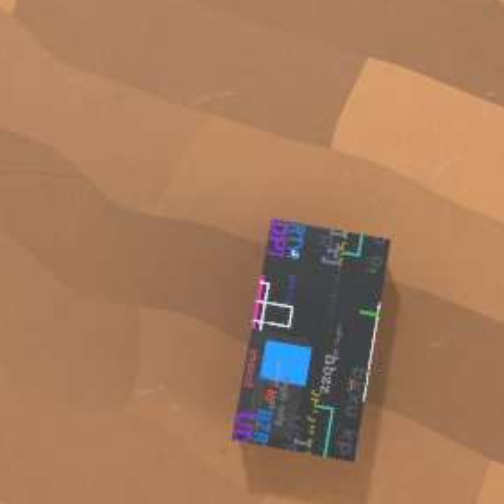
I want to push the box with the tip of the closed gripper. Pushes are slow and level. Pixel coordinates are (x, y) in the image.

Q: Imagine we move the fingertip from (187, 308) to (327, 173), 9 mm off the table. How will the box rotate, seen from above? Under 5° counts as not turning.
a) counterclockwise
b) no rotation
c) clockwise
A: c
